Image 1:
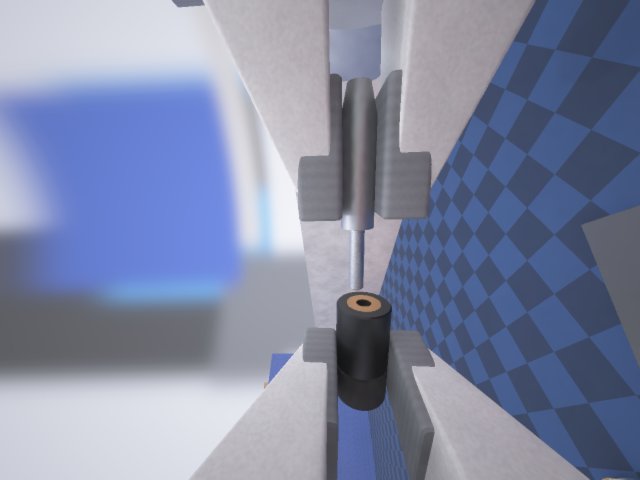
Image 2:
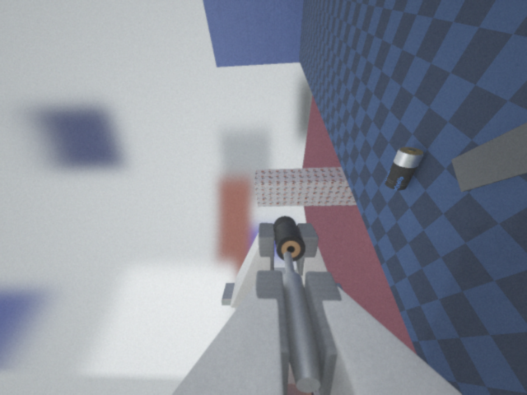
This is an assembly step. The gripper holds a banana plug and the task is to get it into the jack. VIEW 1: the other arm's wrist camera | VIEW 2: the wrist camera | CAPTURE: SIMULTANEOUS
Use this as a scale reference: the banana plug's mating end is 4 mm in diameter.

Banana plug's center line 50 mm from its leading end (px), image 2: (306, 377)

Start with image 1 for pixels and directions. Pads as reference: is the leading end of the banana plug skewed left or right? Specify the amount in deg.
0.0°

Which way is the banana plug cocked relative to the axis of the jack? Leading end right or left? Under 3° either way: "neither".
neither

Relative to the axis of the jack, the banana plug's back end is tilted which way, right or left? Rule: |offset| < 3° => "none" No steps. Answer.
none

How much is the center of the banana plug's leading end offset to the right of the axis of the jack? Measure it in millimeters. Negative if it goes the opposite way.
-2

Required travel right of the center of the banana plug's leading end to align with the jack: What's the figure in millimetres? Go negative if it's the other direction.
2
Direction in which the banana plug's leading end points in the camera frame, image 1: [0.03, 0.96, 0.26]
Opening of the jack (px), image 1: (363, 302)
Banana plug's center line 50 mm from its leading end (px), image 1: (359, 90)
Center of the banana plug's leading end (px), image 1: (356, 288)
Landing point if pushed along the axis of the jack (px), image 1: (355, 302)
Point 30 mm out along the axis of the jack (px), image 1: (368, 198)
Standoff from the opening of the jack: 5 mm
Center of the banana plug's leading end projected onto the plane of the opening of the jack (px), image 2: (286, 249)

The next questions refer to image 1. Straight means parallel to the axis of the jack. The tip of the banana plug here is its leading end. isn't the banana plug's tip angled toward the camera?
no
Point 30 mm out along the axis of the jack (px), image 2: (302, 292)
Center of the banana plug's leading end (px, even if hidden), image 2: (287, 254)
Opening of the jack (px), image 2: (290, 249)
